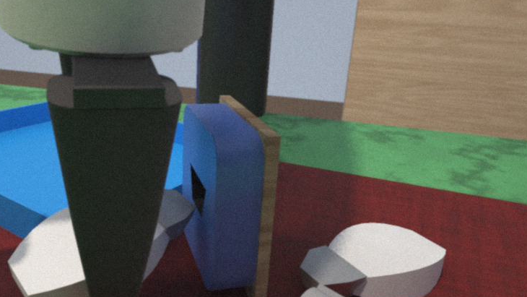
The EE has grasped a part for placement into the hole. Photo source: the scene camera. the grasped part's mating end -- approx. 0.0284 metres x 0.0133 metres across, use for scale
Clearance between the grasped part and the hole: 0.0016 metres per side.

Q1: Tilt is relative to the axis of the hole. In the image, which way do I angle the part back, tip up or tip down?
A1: Tip down
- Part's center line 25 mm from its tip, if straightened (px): (131, 208)
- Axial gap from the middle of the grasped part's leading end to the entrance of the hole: 5.4 mm
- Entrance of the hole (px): (197, 191)
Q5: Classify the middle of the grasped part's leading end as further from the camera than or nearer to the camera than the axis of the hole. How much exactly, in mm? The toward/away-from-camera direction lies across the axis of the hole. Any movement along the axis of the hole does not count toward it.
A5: Hard to tell from this view: probably between 6.0 mm nearer and 4.0 mm further. A closer look or another angle would help.
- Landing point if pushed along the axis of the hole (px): (197, 203)
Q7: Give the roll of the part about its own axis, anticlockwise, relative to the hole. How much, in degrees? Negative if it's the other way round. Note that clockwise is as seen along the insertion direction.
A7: -11
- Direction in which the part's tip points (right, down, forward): [0.77, -0.34, 0.54]
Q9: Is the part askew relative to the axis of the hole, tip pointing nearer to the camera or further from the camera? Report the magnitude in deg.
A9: 18° further
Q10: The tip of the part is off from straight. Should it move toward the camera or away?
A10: toward
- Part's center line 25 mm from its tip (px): (139, 227)
